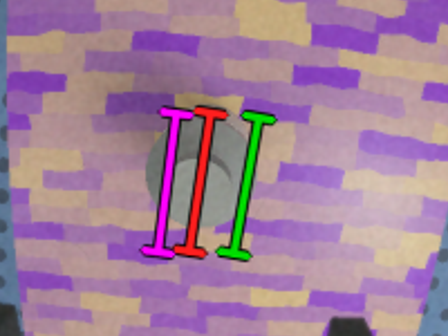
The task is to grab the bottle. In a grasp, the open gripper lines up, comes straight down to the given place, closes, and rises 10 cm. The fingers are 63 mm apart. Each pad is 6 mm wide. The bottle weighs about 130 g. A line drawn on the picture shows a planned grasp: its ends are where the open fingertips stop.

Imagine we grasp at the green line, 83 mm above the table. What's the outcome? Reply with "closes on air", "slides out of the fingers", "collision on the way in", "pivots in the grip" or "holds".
slides out of the fingers
